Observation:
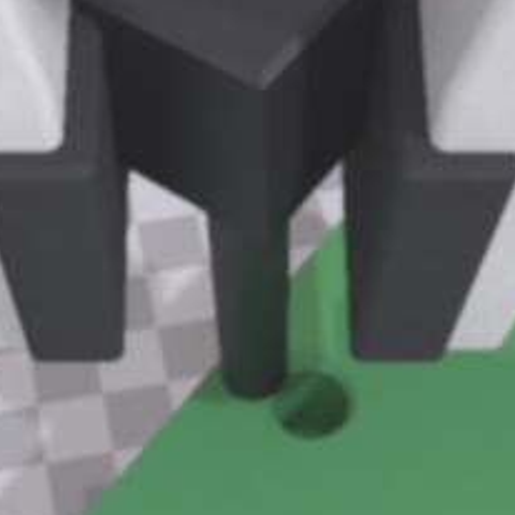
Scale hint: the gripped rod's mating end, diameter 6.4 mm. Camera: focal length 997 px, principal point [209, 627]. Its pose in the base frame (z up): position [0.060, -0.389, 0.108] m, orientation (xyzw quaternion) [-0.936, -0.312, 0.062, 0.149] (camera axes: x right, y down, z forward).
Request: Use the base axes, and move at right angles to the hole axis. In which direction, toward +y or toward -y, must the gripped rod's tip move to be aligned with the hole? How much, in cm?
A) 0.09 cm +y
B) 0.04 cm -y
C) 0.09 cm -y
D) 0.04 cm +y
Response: A

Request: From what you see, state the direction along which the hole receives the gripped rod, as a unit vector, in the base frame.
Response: [0.00, 0.00, -1.00]

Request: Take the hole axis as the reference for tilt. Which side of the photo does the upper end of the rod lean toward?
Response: The left.

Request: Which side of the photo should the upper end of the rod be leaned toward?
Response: The right.

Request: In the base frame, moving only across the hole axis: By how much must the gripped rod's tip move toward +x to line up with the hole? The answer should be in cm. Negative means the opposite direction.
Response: 0.59

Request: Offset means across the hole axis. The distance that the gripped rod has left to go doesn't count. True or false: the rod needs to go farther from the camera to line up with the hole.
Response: False

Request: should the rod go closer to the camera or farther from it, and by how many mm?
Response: closer to the camera, 2.3 mm

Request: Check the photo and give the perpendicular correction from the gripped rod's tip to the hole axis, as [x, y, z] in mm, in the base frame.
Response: [5.9, 0.9, 0.0]

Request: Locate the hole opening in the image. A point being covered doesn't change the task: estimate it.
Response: [310, 399]

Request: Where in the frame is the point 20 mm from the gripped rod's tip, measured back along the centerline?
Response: [248, 218]

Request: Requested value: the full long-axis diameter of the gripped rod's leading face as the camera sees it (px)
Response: 68

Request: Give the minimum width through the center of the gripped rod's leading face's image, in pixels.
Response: 57

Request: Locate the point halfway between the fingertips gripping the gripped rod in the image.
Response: [235, 234]

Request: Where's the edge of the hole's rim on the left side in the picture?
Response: [271, 396]

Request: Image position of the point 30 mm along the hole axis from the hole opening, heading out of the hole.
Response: [344, 154]

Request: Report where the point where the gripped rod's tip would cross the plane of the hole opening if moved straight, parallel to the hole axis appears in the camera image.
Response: [254, 373]

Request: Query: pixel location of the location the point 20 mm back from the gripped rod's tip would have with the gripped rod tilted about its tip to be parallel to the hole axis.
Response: [260, 223]

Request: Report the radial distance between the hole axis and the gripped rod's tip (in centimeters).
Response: 0.60
